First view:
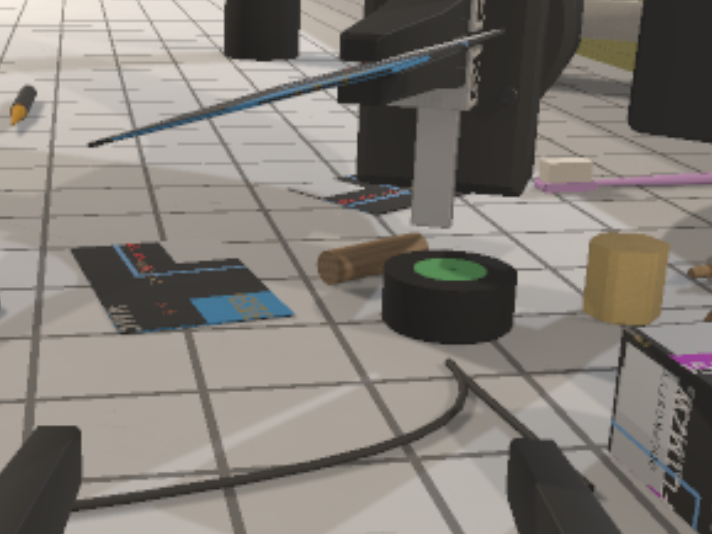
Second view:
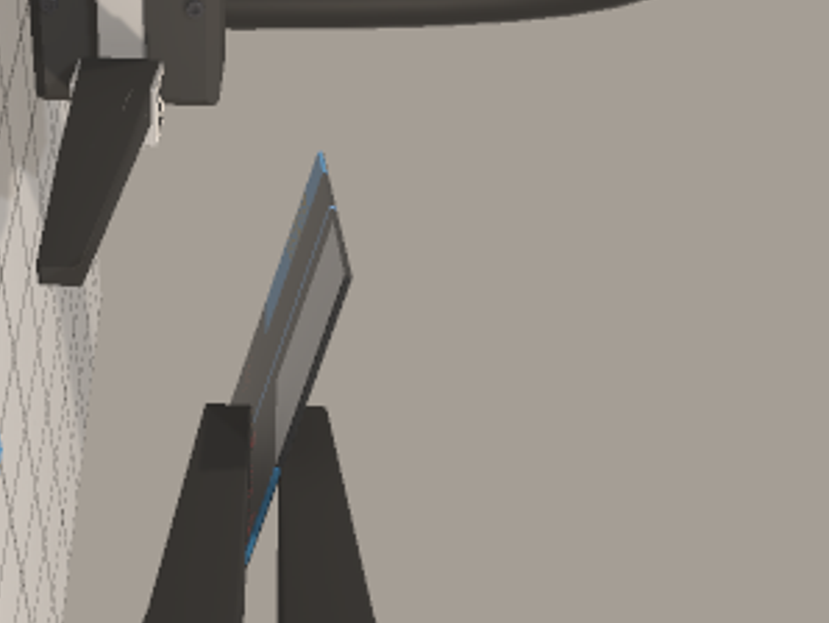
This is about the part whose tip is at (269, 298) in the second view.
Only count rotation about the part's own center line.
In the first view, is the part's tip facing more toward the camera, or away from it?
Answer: toward

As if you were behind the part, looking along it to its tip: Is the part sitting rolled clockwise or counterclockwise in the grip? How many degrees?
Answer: clockwise, 17°

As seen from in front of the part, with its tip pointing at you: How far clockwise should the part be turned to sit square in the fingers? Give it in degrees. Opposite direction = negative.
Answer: 17
